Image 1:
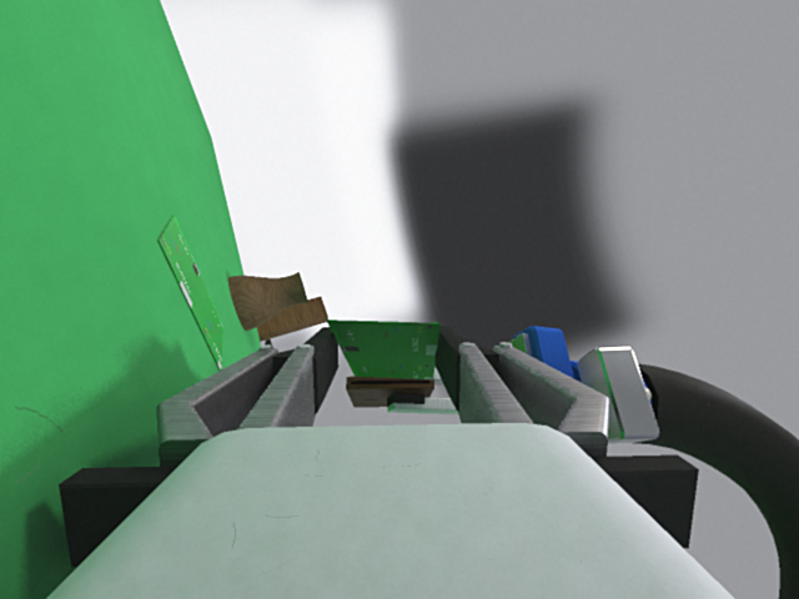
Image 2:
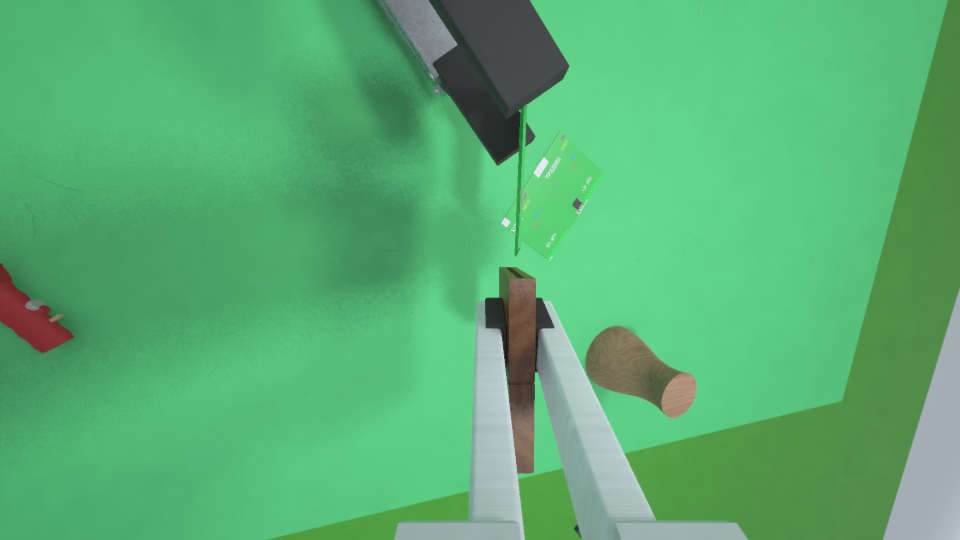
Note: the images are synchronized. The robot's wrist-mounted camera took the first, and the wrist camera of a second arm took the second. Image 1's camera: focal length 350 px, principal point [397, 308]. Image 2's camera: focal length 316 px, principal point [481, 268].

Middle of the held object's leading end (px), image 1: [393, 377]
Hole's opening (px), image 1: [390, 382]
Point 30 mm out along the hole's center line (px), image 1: [390, 370]
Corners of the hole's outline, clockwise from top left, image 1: [350, 381], [429, 379], [429, 383], [350, 384]
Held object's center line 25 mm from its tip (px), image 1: [391, 365]
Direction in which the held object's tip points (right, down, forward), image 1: [0.05, 0.48, 0.88]
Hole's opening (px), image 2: [513, 271]
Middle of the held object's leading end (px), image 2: [517, 253]
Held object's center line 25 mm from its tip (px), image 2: [519, 194]
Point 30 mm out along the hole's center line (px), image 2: [513, 200]
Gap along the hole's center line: 7.8 mm
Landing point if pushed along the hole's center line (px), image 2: [516, 271]
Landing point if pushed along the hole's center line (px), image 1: [393, 380]

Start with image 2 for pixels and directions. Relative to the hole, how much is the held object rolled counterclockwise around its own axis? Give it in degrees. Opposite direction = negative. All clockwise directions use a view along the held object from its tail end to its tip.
-5

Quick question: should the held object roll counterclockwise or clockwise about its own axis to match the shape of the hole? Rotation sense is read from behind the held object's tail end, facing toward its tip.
Counterclockwise

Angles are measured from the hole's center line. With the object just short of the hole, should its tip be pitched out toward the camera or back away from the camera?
Back away from the camera

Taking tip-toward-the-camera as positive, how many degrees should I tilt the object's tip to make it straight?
-5 degrees

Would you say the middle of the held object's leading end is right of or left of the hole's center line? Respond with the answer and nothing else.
Right

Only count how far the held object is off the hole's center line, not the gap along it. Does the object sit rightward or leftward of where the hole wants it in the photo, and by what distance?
Rightward, 1.5 mm

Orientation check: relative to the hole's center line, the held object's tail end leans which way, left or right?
Right

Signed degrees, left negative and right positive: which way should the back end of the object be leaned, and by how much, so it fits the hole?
-2°

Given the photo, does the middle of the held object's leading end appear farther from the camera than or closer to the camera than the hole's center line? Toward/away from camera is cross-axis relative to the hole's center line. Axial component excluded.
Closer

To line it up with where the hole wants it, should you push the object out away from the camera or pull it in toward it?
Push out

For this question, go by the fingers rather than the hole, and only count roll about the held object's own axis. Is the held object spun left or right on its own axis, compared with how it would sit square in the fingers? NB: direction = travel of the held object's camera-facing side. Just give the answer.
Left

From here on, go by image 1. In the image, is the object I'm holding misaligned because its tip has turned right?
Yes

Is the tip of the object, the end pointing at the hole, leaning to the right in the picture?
Yes

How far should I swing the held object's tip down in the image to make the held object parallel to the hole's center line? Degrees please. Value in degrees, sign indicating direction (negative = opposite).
-2

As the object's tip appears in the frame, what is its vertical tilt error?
Tip tilted down
